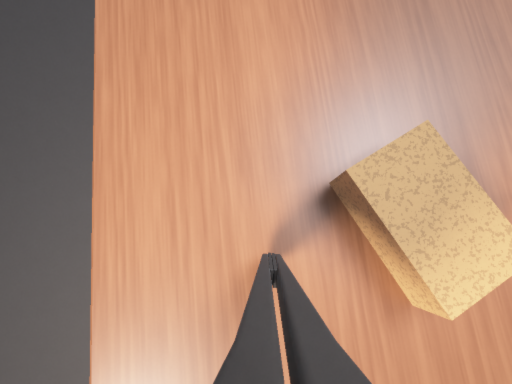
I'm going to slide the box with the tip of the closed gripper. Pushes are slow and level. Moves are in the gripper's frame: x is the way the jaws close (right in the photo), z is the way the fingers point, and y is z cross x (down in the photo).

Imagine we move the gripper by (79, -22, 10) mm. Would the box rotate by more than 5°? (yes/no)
no

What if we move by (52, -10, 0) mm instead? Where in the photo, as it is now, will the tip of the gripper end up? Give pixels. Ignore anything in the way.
(372, 245)
